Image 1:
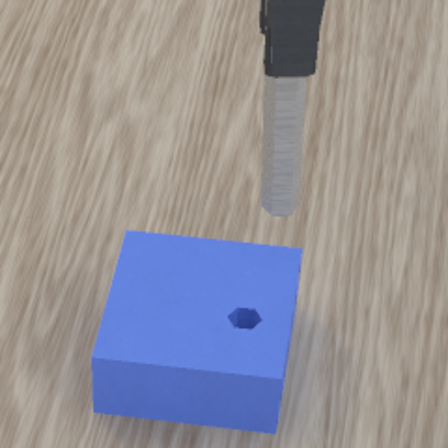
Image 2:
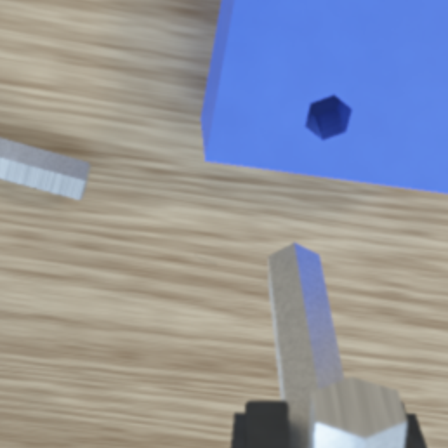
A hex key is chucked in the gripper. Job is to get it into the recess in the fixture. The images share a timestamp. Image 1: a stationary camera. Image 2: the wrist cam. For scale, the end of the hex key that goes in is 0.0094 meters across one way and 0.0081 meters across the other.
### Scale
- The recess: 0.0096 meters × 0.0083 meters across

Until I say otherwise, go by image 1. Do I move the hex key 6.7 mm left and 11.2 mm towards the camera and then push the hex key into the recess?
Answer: No. That move goes the wrong way. Tilt the hex key's rear end 3° right and 3° away from the camera, pivoting on its tip. Twist it 11° clockwise, as seen from its rear end. Shift the hex key 6.7 mm left and 11.2 mm away from the camera. Then slide it straight in.

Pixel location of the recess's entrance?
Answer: (244, 318)

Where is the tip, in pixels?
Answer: (280, 206)

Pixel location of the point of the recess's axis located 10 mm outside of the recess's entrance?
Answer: (246, 288)

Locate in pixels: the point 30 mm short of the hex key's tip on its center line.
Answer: (284, 98)

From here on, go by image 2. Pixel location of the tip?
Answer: (293, 266)

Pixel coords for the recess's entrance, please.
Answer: (328, 117)

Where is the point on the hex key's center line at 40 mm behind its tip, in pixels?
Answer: (316, 419)

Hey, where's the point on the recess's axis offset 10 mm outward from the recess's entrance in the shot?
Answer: (336, 140)

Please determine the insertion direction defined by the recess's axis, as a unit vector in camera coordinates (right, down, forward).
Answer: [-0.06, -0.60, 0.80]

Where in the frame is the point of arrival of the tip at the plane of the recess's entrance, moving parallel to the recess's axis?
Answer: (266, 144)

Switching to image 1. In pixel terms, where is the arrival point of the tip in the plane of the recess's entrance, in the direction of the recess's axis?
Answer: (267, 347)
